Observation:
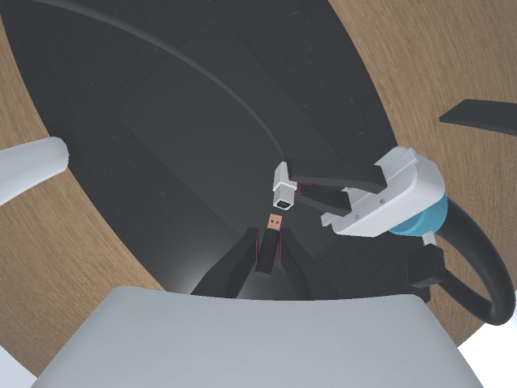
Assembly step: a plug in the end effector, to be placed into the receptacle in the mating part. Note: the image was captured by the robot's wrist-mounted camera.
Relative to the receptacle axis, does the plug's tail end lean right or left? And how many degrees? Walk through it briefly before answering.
Tip at (275, 217)
30 mm back along its center line: (266, 257)
If it were straight, that would be at (270, 258)
The difference has a component of 4.4 px left
At about 1.58 px/mm, that's 4.4 / 1.58 = 2.8 mm
Its tail end leans asin(2.8 / 30) = 5° that way, so its tip points right
Answer: Left, 5°
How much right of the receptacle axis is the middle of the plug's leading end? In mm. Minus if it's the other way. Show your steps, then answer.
Tip at (275, 217), receptacle at (283, 204)
Gap along the axis ≈ 10.6 mm
Pushed straight in, it lands at (277, 204)
Its miss has a component of 5.7 px left
Scale that way ≈ 1.41 px/mm
Offset = 5.7 / 1.41 = 4.0 mm
Answer: -4.0
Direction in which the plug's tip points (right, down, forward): [0.23, -0.79, 0.56]
